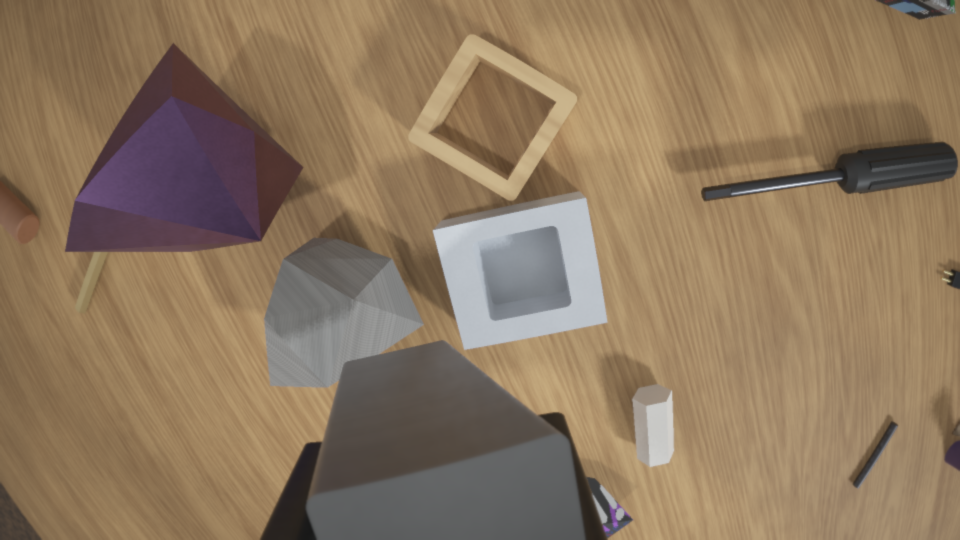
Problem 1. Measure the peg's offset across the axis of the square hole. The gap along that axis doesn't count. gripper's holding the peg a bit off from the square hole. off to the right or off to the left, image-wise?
to the left
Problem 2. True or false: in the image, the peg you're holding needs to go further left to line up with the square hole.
False
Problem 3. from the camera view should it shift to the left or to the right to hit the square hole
to the right
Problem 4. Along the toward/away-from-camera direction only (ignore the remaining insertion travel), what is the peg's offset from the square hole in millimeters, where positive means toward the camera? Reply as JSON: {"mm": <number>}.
{"mm": -25.0}
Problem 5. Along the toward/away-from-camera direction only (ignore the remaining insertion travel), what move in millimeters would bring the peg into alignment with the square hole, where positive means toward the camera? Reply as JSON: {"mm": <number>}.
{"mm": 25.0}
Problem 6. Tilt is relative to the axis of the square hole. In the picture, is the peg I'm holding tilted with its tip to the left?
Yes
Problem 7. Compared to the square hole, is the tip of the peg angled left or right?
Left.
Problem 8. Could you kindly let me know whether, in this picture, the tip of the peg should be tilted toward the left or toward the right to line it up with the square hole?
The tip should be tilted toward the right.
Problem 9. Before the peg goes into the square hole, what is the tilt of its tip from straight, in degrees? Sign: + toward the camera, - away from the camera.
-20°
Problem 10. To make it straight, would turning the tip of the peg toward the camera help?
Yes
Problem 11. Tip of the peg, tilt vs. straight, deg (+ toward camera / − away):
-20°
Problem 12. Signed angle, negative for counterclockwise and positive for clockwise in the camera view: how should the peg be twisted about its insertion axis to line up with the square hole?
-2°
